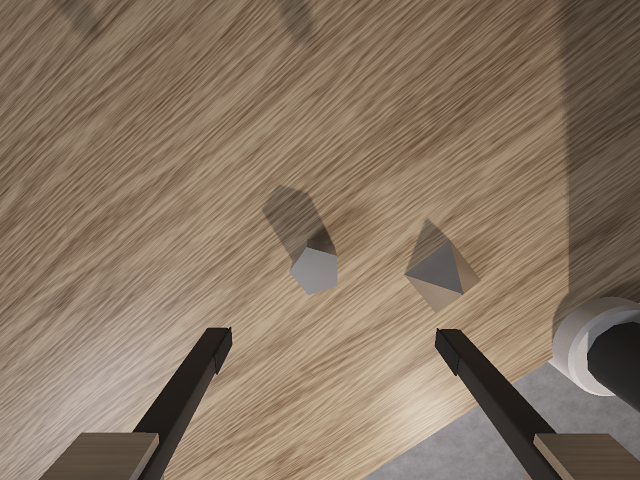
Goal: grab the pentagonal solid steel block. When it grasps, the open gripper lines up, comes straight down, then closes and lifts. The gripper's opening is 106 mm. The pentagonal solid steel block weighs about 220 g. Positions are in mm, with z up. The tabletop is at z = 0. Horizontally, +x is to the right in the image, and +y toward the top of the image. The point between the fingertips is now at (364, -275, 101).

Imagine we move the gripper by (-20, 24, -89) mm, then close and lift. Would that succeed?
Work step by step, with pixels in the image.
Open fingertips: (237, 248) and (368, 250)
Their height above the table: 12 mm
Way in: clear.
The fingers overlap it by 17 mm from their tips.
Width at the pads: 28 mm
Once gripped, the pads press on it about 20° from head-on.
Weight: about 220 g
Center of mass: (315, 265), 13 mm horizontally from the middle of where it's gripped
The pads can hold that.
Answer: Yes

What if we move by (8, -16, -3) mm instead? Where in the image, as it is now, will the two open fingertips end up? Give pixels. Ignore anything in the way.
(250, 359) and (445, 361)

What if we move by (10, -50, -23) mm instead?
(263, 385) and (428, 386)

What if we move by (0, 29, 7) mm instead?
(223, 288) and (447, 290)

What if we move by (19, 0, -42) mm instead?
(279, 300) and (438, 301)

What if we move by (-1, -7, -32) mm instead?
(246, 317) and (412, 318)

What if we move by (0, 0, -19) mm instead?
(241, 317) and (422, 319)

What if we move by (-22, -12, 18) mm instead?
(175, 380) and (403, 381)
